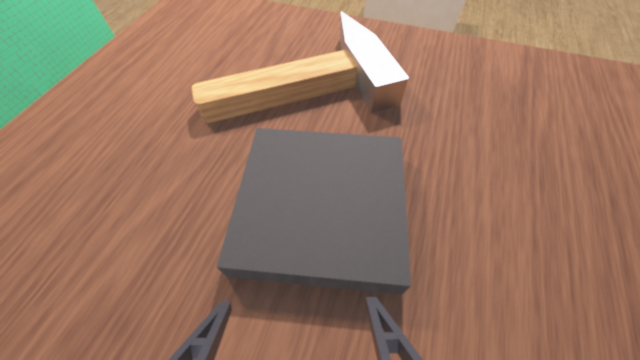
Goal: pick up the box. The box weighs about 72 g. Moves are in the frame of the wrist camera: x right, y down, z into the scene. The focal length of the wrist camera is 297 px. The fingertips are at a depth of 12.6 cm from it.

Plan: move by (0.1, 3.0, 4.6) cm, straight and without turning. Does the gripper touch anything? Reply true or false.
false

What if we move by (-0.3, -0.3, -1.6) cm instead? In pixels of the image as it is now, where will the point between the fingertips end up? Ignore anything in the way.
(288, 313)

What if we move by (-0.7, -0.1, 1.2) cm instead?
(286, 291)
